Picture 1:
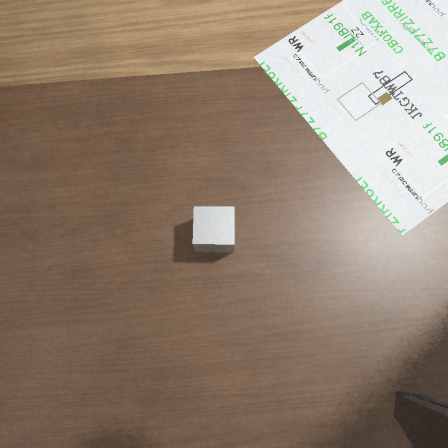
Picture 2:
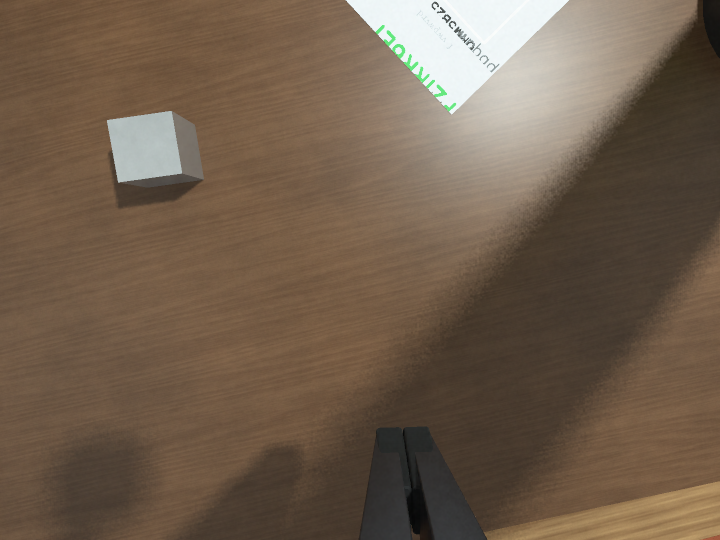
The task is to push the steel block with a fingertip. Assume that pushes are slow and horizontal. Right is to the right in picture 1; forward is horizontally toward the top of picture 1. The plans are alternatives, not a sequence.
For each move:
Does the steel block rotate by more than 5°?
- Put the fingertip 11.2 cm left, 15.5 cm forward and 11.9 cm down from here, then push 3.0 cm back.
Yes
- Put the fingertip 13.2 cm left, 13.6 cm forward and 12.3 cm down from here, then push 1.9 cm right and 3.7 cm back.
Yes
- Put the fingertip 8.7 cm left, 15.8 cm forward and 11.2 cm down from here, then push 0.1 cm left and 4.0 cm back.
Yes
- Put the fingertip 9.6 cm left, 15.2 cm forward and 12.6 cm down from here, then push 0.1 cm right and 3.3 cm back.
Yes
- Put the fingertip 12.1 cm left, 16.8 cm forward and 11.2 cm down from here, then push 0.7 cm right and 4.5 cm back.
Yes
